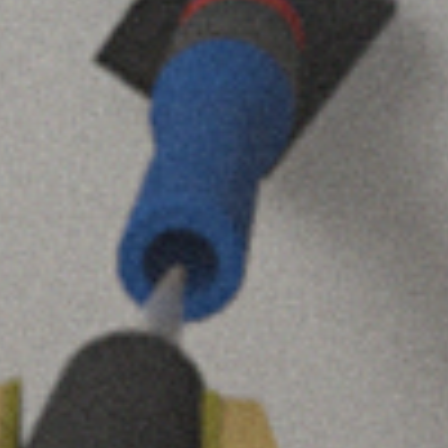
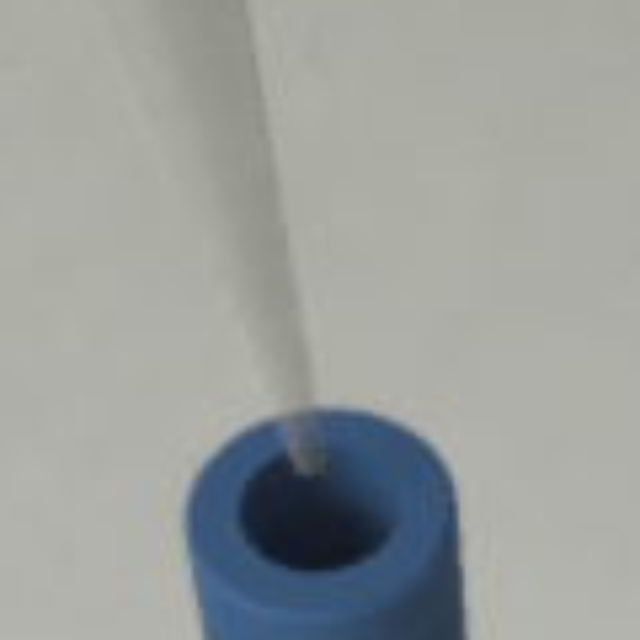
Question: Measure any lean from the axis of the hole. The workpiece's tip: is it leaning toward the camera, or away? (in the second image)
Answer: toward

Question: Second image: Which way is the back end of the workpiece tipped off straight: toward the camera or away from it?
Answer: The back end is tipped away from the camera.

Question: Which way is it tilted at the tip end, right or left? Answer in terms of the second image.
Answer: right

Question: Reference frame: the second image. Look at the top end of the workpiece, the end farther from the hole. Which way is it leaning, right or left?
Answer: Left
